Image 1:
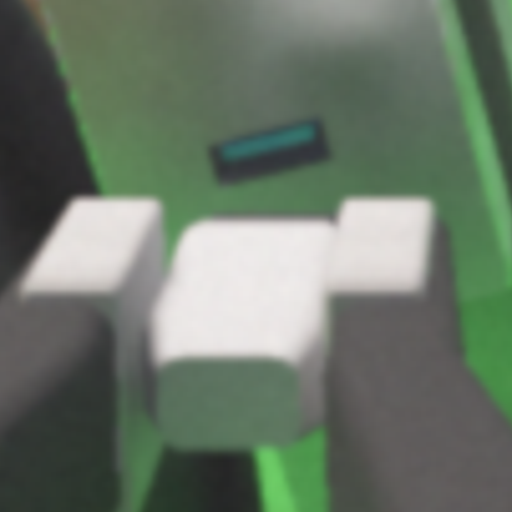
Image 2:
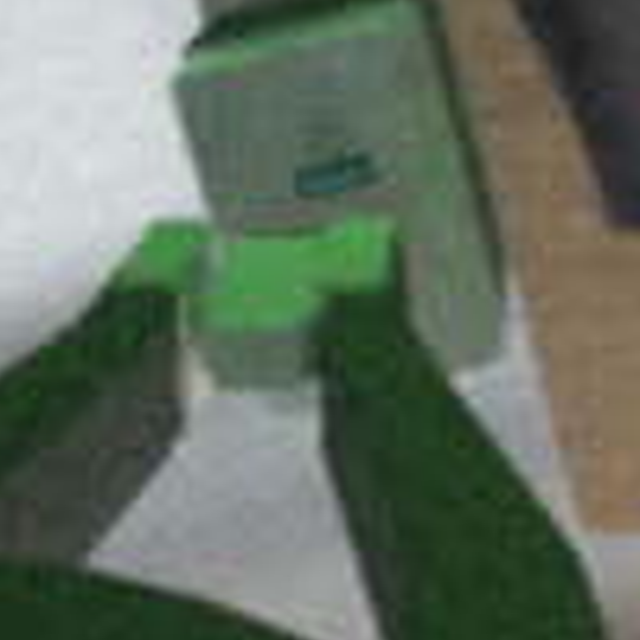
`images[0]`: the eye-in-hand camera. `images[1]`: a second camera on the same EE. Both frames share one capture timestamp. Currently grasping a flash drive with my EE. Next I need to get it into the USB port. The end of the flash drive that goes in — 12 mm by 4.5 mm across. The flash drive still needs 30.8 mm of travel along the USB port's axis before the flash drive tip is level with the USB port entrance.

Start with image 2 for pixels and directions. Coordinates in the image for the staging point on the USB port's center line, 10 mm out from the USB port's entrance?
[330, 194]

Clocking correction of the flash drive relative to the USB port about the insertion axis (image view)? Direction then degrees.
CCW 15 deg

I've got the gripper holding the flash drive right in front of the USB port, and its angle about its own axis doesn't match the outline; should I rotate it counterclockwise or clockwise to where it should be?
Rotate it 15° counterclockwise.

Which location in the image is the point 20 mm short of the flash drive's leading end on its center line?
[273, 296]

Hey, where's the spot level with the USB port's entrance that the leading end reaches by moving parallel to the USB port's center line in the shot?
[308, 182]

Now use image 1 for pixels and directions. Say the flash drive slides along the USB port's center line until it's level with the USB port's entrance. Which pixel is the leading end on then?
[309, 143]

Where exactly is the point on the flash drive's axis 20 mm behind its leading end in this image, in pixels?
[257, 310]

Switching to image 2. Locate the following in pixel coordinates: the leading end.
[289, 245]

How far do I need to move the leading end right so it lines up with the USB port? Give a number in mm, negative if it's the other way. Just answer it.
4

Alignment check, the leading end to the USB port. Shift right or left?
Right

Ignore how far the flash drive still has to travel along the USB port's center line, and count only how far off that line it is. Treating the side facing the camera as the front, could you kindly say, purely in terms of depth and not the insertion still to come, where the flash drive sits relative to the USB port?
Behind it

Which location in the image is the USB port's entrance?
[335, 176]

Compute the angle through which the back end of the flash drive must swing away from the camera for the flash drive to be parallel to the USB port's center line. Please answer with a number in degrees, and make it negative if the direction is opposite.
0

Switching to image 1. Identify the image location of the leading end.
[280, 235]

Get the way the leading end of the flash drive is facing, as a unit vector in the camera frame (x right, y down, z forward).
[0.00, -0.28, 0.96]

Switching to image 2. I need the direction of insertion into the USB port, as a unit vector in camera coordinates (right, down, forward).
[0.00, -0.28, 0.96]

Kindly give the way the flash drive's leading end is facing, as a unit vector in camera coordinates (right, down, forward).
[0.00, -0.28, 0.96]

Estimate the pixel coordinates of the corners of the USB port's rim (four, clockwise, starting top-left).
[291, 171], [370, 151], [378, 180], [300, 200]

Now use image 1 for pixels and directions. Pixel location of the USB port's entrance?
[269, 153]

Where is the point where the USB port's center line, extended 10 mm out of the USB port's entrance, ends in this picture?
[259, 180]
